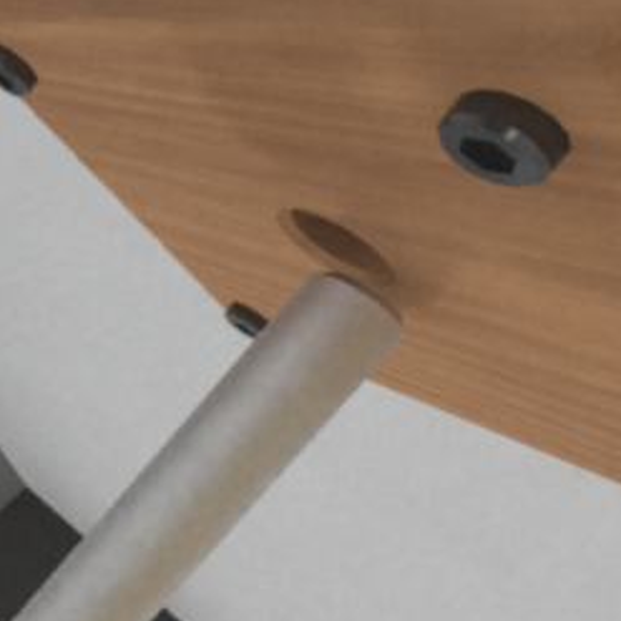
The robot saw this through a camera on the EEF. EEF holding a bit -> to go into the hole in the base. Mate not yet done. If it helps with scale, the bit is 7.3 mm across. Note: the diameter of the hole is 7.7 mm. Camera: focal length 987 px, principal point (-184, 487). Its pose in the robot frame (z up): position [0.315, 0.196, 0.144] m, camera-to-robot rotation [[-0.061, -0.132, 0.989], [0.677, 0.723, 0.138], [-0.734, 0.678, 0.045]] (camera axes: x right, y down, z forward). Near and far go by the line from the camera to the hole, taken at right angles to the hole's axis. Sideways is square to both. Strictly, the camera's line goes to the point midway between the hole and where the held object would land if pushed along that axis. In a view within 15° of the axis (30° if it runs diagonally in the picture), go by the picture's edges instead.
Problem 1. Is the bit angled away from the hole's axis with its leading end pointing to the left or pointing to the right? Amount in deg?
Right, 2°
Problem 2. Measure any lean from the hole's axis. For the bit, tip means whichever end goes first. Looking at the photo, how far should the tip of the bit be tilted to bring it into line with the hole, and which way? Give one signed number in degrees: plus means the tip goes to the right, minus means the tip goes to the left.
-2°
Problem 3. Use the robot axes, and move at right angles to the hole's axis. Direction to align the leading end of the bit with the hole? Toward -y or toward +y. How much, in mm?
-y, 3.1 mm
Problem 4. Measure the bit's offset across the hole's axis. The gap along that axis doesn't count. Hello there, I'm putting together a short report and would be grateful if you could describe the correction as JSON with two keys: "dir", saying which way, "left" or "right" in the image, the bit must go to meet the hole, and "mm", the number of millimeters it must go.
{"dir": "left", "mm": 3.5}
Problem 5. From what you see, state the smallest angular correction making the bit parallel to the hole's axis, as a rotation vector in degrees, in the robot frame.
[-1, -2, 0]
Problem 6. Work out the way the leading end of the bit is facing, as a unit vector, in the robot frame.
[-0.12, -0.17, -0.98]
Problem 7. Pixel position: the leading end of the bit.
(363, 297)
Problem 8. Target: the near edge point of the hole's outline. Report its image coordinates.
(345, 232)
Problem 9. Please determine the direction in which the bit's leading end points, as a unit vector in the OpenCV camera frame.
[0.61, -0.77, -0.19]
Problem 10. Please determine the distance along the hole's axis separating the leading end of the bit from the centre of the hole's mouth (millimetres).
1.8 mm
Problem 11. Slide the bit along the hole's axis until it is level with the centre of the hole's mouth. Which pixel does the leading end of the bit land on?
(381, 275)
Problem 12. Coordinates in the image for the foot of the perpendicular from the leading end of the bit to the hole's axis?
(316, 270)
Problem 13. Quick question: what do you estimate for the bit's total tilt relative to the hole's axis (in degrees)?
2°
